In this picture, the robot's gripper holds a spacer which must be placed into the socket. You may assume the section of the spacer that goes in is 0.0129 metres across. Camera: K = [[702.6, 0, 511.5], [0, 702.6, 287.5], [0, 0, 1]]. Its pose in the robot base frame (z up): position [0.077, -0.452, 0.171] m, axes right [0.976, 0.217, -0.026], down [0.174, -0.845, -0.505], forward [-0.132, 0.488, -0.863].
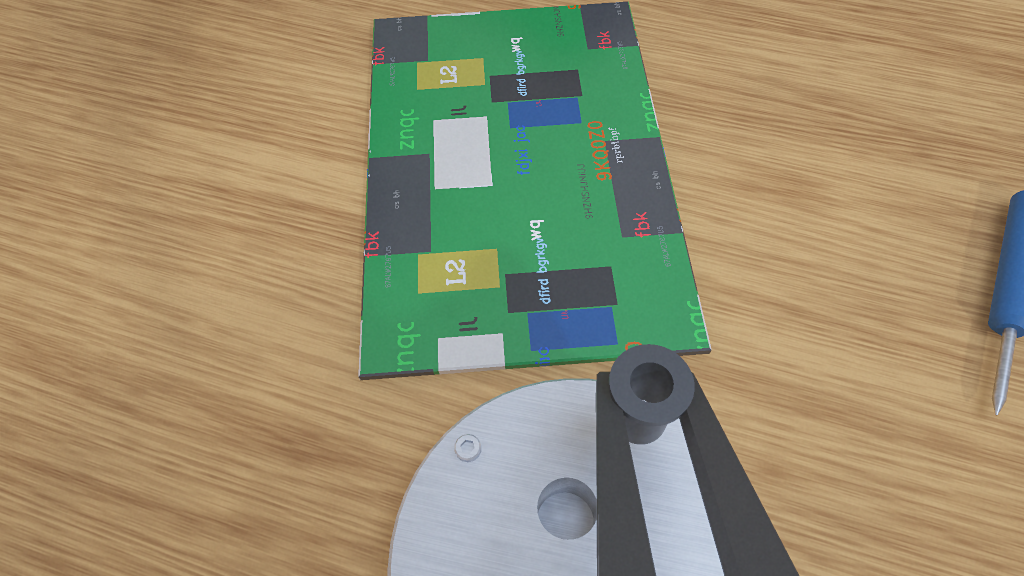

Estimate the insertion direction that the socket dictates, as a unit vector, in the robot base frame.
[0.00, 0.00, -1.00]
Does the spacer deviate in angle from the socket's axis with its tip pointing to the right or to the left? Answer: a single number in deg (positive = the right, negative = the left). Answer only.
0
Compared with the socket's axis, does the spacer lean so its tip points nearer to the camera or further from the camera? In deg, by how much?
0 degrees
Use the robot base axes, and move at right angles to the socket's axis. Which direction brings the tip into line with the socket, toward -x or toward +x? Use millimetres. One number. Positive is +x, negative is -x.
-12.4
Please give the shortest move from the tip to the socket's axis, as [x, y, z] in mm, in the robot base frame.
[-12.4, -19.6, 0.0]
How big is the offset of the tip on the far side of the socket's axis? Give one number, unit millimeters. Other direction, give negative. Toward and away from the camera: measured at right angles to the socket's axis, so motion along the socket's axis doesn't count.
+21.0
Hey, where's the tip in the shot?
[638, 417]
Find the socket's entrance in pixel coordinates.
[567, 508]
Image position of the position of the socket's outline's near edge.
[558, 537]
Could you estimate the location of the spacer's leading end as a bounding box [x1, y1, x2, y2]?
[610, 391, 666, 444]
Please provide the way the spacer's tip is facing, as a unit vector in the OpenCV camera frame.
[0.03, 0.50, 0.86]
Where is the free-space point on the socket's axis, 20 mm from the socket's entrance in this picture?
[571, 486]
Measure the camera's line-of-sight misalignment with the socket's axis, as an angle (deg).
13 degrees
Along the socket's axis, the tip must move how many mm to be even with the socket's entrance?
Can't tell exactly from nearly end-on: roughly 12 to 31 mm. A look from the side would help.
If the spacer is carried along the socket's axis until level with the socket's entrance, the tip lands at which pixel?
[629, 441]
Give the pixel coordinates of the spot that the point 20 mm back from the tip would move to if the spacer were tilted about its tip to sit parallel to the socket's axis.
[651, 384]
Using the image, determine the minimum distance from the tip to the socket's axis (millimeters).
23.2 mm
